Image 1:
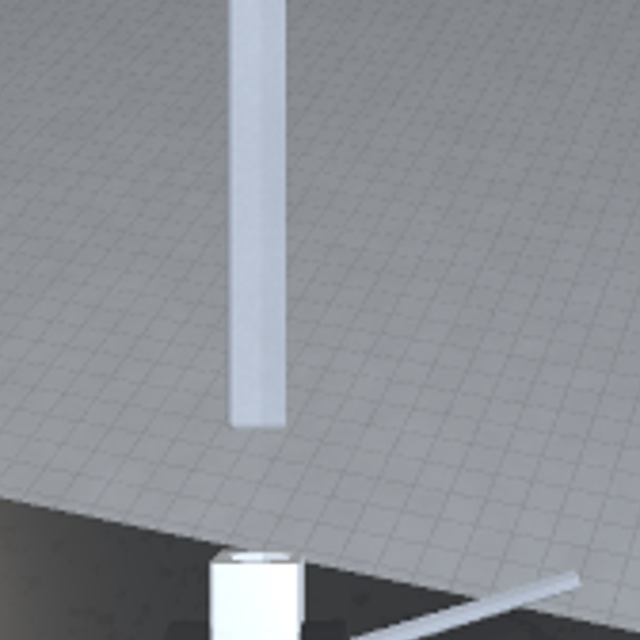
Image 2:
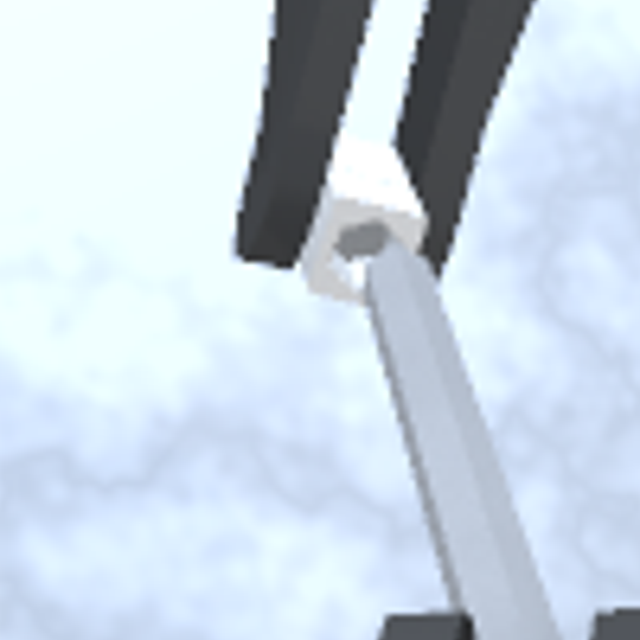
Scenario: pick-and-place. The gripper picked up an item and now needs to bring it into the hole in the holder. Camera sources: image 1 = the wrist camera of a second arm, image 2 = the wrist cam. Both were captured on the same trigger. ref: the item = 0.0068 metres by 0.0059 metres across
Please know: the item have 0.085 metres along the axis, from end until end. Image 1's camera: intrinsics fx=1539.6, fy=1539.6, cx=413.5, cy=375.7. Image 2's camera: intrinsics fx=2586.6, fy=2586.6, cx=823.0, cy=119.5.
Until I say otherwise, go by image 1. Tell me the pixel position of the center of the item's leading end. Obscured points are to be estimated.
[256, 428]

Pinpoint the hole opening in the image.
[258, 556]

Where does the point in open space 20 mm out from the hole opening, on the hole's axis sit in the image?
[258, 371]

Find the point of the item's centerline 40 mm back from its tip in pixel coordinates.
[256, 51]

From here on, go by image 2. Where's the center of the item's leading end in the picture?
[394, 276]

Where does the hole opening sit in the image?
[367, 255]

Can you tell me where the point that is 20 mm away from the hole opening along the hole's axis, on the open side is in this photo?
[393, 327]

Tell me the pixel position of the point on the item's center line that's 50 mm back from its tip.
[473, 524]

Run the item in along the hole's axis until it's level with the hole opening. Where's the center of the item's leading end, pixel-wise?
[376, 227]

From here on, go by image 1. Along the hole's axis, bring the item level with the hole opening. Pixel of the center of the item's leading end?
[256, 560]

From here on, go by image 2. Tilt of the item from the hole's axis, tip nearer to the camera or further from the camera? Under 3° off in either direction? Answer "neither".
neither

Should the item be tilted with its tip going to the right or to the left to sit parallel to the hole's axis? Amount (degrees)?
left, 1°

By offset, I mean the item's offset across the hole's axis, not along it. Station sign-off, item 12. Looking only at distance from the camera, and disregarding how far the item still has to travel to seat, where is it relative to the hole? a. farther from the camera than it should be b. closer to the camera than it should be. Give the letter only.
b

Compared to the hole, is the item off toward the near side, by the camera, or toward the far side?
Toward the near side, 2.4 mm.

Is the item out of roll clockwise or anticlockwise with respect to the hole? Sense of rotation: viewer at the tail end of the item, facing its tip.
anticlockwise

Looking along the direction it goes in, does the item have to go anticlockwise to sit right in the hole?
No
